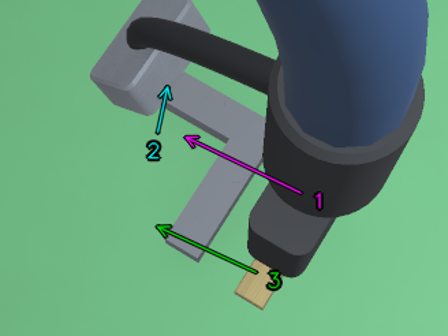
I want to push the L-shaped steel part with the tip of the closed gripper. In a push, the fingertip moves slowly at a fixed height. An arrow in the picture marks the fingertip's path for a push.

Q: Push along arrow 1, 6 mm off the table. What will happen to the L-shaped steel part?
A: It slides along with almost no turn.
